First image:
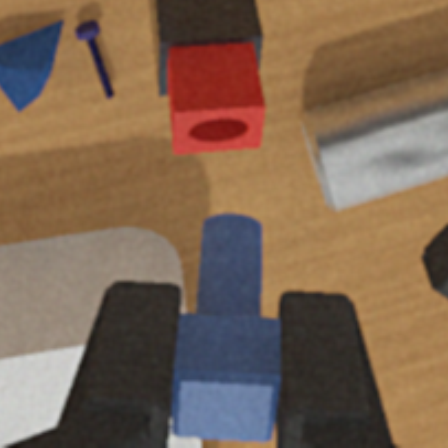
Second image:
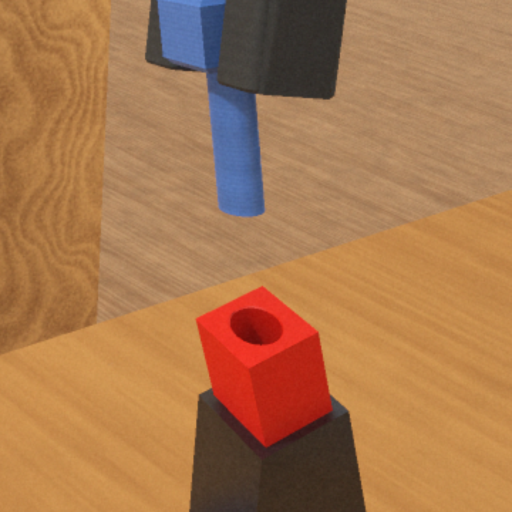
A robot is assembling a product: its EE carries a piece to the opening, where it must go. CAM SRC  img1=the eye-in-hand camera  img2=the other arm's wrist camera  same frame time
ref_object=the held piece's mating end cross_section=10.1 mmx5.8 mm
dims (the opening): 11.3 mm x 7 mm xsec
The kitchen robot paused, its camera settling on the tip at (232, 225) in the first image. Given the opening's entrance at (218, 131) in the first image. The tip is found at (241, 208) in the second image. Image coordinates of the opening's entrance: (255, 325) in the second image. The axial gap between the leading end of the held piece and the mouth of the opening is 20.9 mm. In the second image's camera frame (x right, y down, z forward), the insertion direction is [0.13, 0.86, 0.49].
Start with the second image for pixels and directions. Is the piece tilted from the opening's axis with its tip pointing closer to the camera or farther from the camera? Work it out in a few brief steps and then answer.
If it were straight, the piece would be seen about 59° from end-on
It's seen about 73° from end-on
Its rear end leans 73 - 59 = 14° farther from the camera, so its tip points closer to the camera
Answer: closer

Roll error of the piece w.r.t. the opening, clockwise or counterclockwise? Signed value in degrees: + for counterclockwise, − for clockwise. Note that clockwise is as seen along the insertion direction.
-1

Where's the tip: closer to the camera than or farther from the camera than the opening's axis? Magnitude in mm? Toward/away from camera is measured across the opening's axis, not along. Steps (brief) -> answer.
The second image: tip at (241, 208), opening at (255, 325)
The first image: tip at (232, 225), opening at (218, 131)
Let g be the gap along the axis, d the offset away from the second image's camera, and s the offset to the right in the second image
s ≈ 1.5 mm
In the second image it looks 17.4 mm out along the axis: 0.81 g + 0.59 d = 17.4
In the first image it looks 15.7 mm out along the axis: 0.8 g - 0.31 d - 0.51 s = 15.7
Solving: g = 20.9 mm, d = 0.8 mm
Answer: farther, 0.8 mm

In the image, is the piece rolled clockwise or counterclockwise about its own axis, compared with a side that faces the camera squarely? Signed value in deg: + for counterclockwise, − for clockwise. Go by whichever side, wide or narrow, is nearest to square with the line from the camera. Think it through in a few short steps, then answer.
Across its tip, its midline runs from (224, 212) to (258, 204)
Square to the camera, that would run from (222, 209) to (260, 206)
So it's rolled about 26° counterclockwise
Answer: +26

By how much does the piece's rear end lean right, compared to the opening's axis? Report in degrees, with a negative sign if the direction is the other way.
+6

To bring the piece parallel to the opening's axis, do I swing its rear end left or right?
left

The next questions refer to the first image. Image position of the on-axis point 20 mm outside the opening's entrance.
(232, 226)

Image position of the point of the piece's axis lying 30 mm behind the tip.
(225, 394)

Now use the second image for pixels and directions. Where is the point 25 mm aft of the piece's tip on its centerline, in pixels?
(227, 42)

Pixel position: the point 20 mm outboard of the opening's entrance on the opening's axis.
(233, 218)

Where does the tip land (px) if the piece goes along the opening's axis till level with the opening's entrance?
(264, 319)

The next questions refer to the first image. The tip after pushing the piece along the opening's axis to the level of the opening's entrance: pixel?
(218, 125)

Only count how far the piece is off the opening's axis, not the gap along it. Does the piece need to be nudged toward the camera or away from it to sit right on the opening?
Away from it

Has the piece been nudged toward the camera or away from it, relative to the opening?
Toward it
